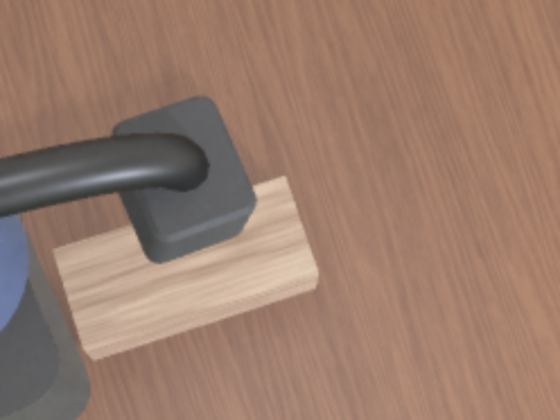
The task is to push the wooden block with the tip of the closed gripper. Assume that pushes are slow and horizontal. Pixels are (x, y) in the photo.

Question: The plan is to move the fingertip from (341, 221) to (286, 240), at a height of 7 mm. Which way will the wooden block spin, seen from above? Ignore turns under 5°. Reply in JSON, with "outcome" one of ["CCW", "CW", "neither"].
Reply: {"outcome": "neither"}
